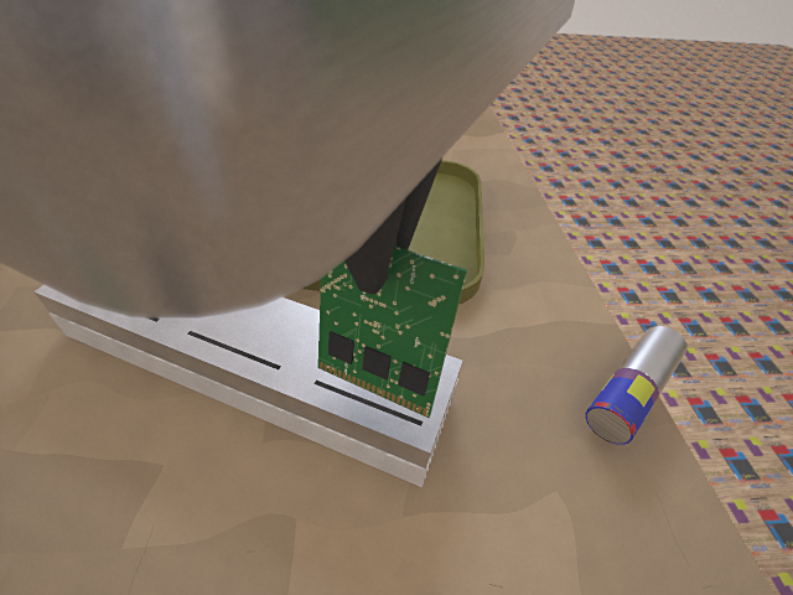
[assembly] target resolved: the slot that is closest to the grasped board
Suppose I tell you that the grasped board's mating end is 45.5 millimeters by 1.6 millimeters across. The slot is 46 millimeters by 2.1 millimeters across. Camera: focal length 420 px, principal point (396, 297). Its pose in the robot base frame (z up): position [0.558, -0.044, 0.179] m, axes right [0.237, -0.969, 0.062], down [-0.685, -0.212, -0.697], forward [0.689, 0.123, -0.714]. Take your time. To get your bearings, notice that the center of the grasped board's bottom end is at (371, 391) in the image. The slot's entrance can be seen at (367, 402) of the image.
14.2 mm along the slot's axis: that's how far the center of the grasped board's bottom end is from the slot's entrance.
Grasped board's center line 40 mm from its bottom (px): (384, 299)
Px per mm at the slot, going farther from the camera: 2.3
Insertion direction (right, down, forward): [-0.06, 0.70, 0.71]
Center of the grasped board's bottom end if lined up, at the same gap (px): (367, 382)
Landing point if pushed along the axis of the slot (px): (371, 410)
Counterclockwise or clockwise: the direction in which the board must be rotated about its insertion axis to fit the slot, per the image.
counterclockwise
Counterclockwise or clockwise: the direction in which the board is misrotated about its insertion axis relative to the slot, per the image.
clockwise
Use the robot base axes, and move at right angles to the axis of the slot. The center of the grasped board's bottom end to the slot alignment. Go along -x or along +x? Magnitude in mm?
+x, 3.2 mm
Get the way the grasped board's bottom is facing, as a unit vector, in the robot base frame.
[-0.22, 0.01, -0.97]
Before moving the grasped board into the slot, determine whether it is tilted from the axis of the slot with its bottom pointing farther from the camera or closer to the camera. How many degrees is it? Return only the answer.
Closer, 12°
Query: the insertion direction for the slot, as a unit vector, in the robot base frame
[0.00, 0.00, -1.00]
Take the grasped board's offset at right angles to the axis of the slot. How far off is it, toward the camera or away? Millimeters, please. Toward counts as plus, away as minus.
+3.7 mm
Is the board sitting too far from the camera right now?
No
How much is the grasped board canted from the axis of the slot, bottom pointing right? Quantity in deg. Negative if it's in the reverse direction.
-4
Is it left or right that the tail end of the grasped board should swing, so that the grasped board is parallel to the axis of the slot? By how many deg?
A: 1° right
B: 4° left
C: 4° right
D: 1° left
B
